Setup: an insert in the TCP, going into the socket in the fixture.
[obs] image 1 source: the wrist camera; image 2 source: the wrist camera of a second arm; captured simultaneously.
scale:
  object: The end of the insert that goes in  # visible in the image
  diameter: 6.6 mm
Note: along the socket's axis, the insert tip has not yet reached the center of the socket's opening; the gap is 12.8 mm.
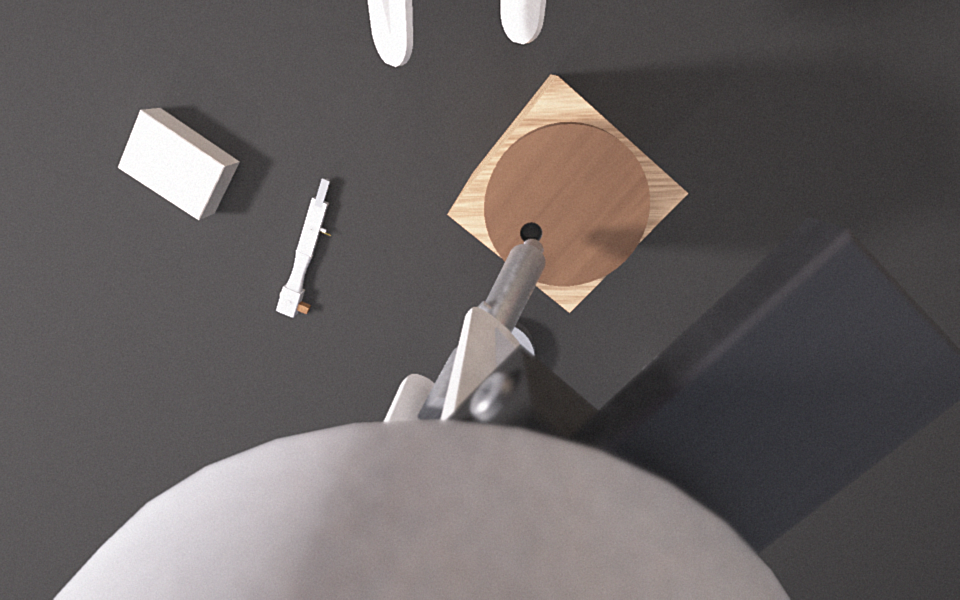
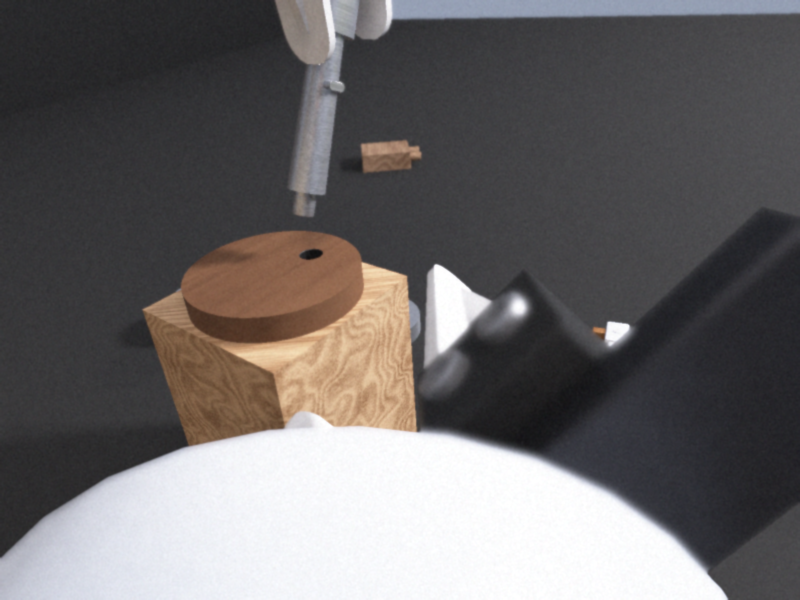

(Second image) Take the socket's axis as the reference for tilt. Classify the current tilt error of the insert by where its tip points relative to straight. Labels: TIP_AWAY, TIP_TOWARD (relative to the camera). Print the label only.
TIP_TOWARD
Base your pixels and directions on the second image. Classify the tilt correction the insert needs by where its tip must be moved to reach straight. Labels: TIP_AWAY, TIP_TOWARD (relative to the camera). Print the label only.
TIP_AWAY
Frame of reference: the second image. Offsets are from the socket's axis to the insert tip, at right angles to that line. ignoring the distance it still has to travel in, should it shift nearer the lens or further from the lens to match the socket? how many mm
nearer the lens, 1 mm
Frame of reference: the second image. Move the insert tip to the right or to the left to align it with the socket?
Right
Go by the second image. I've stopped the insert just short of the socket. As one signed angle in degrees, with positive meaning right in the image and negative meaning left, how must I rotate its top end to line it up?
-17°
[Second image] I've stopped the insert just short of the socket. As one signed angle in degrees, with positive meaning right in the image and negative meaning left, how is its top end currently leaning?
17°
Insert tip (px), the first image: (533, 247)
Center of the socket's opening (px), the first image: (531, 233)
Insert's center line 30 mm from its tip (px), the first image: (504, 305)
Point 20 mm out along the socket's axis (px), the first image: (530, 251)
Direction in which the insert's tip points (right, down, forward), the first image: [0.34, -0.59, 0.73]
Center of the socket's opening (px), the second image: (311, 254)
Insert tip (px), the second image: (302, 214)
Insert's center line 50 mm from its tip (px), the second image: (327, 36)
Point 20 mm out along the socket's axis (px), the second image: (301, 192)
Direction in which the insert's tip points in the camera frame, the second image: [-0.18, 0.95, 0.26]
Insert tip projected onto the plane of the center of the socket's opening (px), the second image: (308, 252)
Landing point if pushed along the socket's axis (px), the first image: (533, 236)
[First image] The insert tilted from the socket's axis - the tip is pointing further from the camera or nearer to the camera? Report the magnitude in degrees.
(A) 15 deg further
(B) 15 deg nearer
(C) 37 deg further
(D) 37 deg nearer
B
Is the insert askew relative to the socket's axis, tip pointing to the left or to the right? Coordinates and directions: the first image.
Right
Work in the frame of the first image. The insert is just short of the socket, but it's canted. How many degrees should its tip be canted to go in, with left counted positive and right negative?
+15°
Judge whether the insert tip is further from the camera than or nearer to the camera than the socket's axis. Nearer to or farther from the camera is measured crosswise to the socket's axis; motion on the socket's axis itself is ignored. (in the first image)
Further
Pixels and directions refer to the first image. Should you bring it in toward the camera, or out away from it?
In toward the camera
